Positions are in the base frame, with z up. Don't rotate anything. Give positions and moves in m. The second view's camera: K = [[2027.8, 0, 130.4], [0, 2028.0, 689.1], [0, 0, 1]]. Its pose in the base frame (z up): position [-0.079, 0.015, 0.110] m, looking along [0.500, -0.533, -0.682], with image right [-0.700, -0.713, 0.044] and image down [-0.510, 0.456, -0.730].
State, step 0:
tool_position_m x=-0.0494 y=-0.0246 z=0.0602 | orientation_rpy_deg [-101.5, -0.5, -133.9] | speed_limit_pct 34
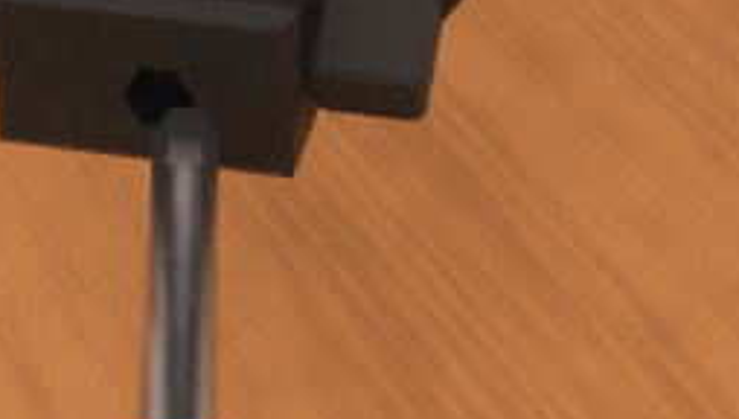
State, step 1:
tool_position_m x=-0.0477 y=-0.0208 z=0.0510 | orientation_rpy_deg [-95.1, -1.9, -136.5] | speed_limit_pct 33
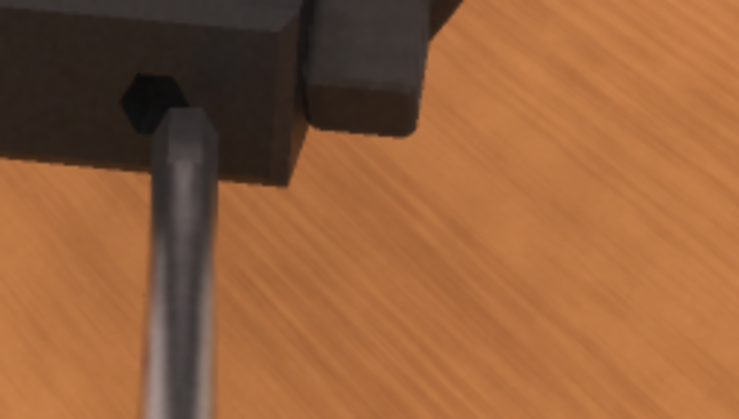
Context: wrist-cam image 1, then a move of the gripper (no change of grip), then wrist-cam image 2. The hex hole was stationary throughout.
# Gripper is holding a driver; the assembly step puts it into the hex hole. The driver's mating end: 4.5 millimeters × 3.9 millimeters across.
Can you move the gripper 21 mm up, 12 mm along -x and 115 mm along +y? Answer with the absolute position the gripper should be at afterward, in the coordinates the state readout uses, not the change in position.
x=-0.0597 y=0.0942 z=0.0720
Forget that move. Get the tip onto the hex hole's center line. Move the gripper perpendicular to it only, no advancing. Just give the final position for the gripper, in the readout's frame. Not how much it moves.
x=-0.0451 y=-0.0191 z=0.0506
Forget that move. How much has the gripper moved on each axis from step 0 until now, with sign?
x=0.0017 y=0.0038 z=-0.0092
